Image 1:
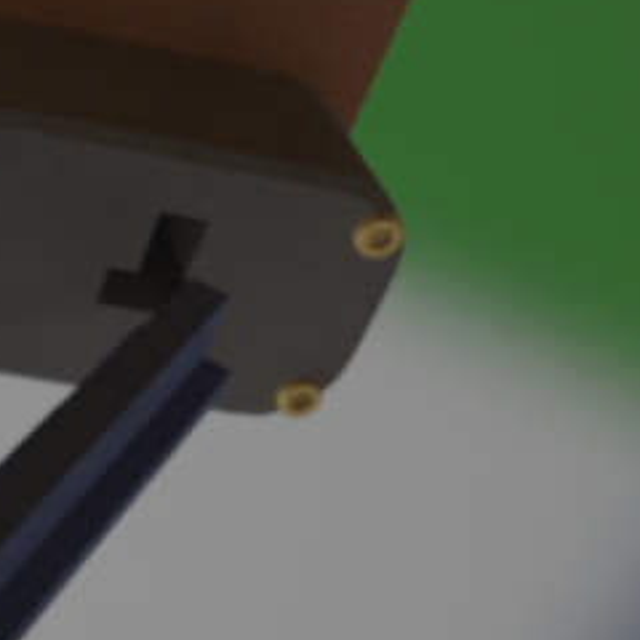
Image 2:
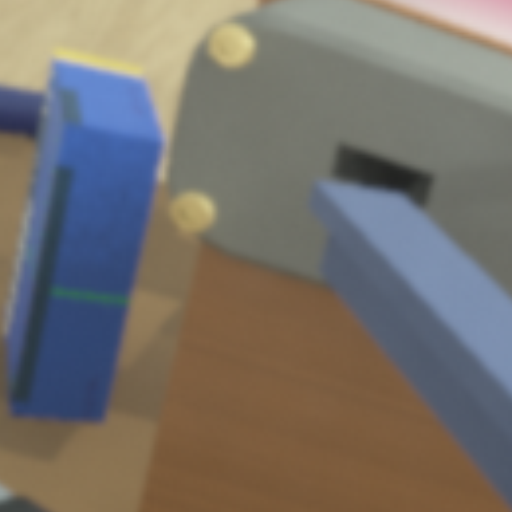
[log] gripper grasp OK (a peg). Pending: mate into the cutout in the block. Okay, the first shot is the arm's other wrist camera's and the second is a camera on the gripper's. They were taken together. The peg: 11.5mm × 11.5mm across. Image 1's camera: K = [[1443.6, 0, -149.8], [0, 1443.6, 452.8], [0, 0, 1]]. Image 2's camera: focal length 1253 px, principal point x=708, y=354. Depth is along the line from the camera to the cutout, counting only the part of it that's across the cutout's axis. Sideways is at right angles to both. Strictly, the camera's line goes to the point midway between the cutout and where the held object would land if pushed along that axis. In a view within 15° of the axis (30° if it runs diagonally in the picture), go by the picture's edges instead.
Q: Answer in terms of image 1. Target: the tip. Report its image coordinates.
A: x=192, y=330

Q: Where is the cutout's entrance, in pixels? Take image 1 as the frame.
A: x=166, y=265

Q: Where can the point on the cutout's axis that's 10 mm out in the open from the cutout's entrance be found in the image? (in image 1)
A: x=183, y=310

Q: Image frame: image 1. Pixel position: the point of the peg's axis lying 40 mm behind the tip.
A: x=32, y=503

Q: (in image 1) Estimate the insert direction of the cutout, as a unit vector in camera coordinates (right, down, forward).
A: [-0.01, -0.61, 0.80]

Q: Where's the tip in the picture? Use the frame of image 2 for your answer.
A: x=347, y=230

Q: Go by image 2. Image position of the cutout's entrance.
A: x=374, y=203

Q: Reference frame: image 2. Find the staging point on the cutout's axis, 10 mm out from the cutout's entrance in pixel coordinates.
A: x=356, y=223

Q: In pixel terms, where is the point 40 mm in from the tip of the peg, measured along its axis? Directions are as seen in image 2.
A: x=481, y=379

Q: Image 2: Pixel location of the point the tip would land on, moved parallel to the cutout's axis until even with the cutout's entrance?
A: x=372, y=203

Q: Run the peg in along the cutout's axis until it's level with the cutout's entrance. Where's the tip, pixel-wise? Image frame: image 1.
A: x=168, y=266

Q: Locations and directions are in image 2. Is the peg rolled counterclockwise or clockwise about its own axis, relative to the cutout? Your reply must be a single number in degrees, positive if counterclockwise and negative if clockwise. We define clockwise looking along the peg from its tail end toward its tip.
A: 0

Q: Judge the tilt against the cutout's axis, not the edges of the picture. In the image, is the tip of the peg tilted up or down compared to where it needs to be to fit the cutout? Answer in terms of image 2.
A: up

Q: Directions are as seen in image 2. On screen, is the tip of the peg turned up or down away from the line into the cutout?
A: up

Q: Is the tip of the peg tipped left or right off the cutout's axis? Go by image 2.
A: left

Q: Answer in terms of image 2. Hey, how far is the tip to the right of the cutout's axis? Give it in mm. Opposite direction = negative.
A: -0.2
